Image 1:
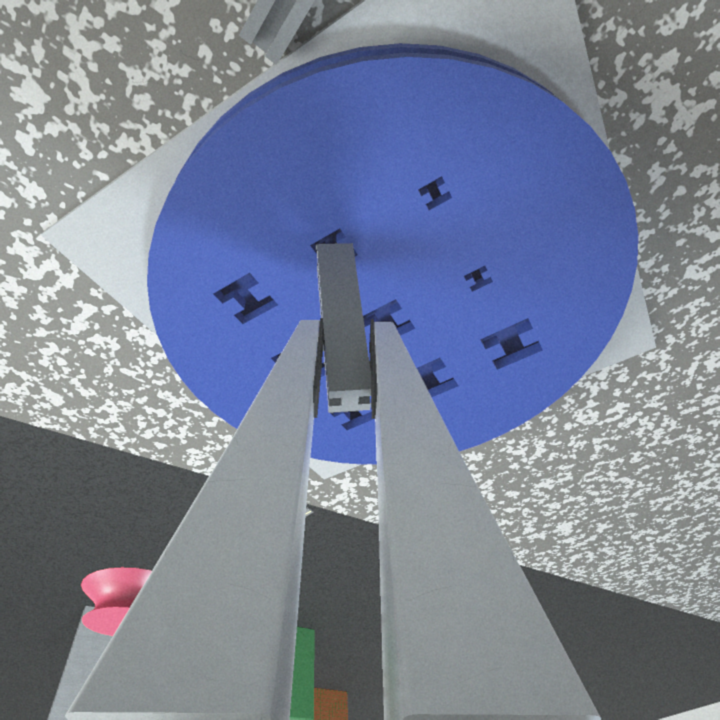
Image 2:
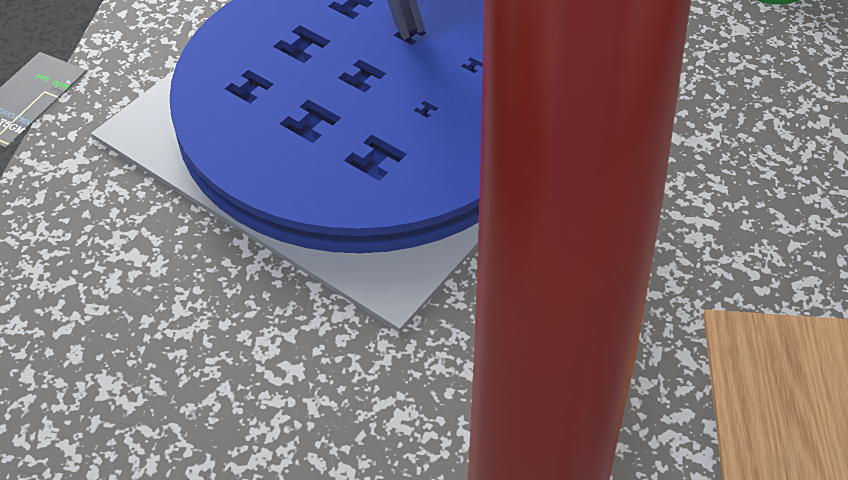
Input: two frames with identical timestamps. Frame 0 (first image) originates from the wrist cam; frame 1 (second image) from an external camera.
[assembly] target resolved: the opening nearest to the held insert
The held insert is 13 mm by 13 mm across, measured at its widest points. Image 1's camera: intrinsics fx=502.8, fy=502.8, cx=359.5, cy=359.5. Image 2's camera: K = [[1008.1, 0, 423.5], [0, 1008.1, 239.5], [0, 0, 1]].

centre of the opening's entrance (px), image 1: (334, 250)
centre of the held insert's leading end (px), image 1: (334, 256)
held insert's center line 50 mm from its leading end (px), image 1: (346, 370)
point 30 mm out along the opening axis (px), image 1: (336, 296)
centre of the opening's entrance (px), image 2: (410, 34)
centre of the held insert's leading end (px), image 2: (409, 27)
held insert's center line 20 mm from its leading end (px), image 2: (402, 1)
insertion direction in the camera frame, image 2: [-0.01, 0.62, 0.78]
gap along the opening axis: 5 mm
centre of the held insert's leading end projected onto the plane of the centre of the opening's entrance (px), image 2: (410, 34)
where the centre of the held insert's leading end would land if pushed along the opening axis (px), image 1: (334, 250)
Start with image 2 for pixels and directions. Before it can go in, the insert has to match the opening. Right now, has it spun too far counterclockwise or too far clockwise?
clockwise
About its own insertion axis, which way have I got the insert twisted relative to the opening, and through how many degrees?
Clockwise, through 32.6 degrees.
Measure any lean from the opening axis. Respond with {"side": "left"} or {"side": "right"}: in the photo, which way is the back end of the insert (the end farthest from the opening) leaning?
{"side": "left"}
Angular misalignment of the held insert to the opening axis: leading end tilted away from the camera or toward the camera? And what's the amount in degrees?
away, 8.2 deg
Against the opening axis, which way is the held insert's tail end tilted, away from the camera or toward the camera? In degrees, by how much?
toward, 8.2 deg
